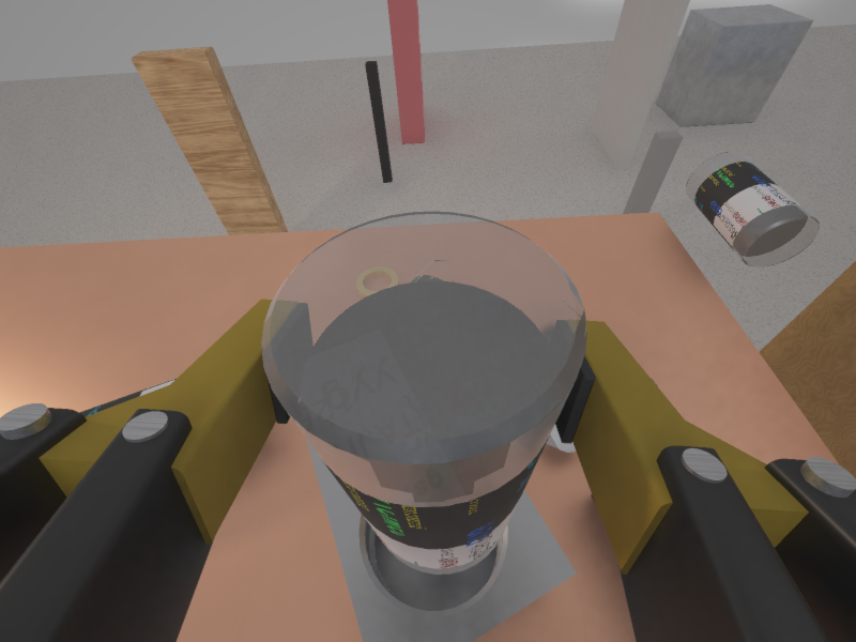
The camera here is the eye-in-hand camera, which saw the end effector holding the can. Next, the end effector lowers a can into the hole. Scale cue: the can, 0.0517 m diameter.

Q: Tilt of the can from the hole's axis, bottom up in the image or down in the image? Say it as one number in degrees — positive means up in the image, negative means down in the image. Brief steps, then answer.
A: Bottom at (439, 492)
50 mm back along its center line: (434, 438)
If it were straight, that would be at (434, 438)
The difference has a component of 0.0 px down in the image
At about 3.53 px/mm, that's 0.0 / 3.53 = 0.0 mm
Its tail end leans asin(0.0 / 50) = 0° that way
Answer: 0
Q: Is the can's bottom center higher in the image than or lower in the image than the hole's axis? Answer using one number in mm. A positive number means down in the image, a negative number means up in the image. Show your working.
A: Bottom at (439, 492), hole at (432, 523)
Gap along the axis ≈ 32.1 mm
Pushed straight in, it lands at (441, 514)
Its miss has a component of 8.9 px up in the image
Scale that way ≈ 2.52 px/mm
Offset = 8.9 / 2.52 = 3.5 mm
Answer: -3.5
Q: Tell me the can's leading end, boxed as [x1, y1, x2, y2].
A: [376, 432, 504, 567]
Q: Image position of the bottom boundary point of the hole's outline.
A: (433, 610)
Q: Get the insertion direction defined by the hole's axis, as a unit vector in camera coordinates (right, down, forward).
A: [0.05, 0.64, 0.76]
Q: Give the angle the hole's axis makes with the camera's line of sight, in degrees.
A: 12
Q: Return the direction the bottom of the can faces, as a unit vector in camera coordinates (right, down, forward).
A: [0.05, 0.64, 0.76]
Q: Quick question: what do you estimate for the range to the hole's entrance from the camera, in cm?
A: 18.6 cm
